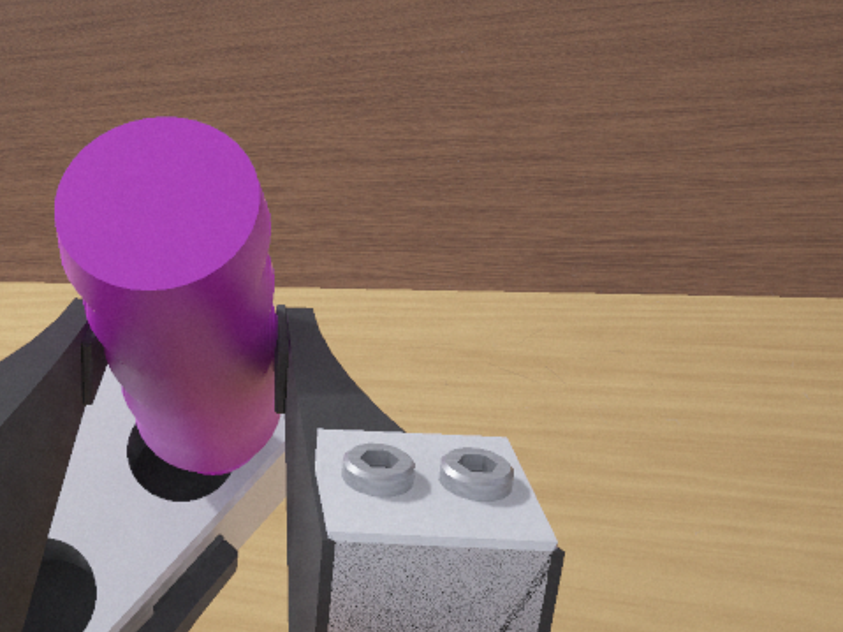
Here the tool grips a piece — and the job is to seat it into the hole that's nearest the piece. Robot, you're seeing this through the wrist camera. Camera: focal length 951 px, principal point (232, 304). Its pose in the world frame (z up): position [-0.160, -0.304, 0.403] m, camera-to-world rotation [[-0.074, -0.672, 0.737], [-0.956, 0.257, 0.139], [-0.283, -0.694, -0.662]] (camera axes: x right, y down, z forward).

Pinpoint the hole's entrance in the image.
(182, 448)
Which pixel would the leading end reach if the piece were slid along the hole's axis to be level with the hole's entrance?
(215, 435)
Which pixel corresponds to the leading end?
(215, 428)
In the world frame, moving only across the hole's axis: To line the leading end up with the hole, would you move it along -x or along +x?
-x
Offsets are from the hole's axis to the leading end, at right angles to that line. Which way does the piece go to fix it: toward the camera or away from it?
Toward the camera, 2.3 mm.
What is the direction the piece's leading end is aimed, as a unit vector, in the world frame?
[0.34, 0.17, -0.93]
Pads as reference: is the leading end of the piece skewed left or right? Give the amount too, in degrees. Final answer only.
right, 4 degrees
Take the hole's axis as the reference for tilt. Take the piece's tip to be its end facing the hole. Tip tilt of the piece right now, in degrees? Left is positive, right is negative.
-5°
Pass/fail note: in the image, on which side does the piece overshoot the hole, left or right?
Right
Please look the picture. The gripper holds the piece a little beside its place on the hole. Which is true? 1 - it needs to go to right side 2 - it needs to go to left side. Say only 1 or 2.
2
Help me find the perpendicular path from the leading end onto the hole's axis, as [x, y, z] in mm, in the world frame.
[-2.2, 6.9, 1.2]
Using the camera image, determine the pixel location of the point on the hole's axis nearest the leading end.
(181, 441)
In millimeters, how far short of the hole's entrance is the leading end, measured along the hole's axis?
3.6 mm
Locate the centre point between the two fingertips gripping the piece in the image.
(193, 328)
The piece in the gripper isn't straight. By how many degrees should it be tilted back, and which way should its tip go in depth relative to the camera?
3°, tip toward the camera
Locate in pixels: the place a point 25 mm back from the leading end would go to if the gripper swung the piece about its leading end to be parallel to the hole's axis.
(213, 373)
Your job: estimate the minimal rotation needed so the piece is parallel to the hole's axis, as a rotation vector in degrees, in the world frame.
[5, 2, 2]
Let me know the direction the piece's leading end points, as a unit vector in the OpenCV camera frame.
[0.07, 0.46, 0.88]
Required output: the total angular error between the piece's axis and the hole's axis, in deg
6 degrees
